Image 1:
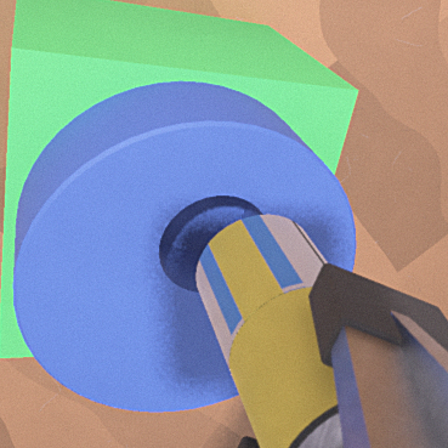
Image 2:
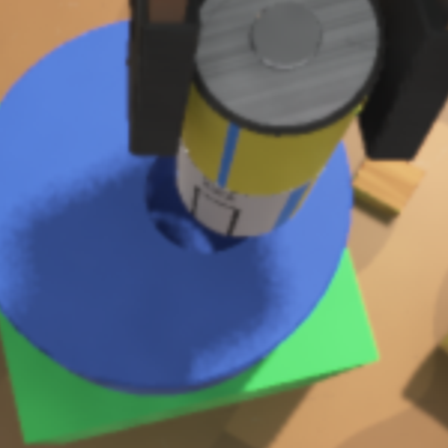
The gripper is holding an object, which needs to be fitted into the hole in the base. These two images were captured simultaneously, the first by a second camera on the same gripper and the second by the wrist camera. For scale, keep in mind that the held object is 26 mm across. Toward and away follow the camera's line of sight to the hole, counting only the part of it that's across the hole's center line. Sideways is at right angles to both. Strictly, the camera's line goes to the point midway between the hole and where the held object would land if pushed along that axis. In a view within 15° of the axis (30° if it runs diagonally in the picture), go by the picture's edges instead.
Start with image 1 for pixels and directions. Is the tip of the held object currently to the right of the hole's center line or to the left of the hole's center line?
Right
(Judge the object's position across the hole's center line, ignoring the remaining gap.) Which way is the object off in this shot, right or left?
It's off to the right.
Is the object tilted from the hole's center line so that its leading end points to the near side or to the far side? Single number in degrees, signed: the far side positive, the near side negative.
0
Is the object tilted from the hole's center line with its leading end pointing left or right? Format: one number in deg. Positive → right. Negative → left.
0
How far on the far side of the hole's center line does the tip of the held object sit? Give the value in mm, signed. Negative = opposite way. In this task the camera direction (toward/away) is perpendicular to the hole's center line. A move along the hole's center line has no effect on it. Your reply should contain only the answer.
-2.8
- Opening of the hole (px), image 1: [215, 245]
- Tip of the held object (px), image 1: [255, 266]
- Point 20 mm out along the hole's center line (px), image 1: [239, 296]
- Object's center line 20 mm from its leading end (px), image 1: [288, 326]
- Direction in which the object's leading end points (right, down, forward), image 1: [-0.32, -0.45, 0.83]
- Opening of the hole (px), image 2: [206, 191]
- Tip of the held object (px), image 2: [243, 172]
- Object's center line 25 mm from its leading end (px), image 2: [260, 119]
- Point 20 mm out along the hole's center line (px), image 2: [212, 158]
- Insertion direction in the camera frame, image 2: [0.10, 0.11, 0.99]
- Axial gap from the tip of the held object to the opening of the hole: 17.1 mm
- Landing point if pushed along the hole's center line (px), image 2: [235, 199]
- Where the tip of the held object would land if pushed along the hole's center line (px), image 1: [233, 226]
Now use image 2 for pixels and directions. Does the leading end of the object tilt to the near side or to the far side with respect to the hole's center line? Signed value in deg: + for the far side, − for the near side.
0
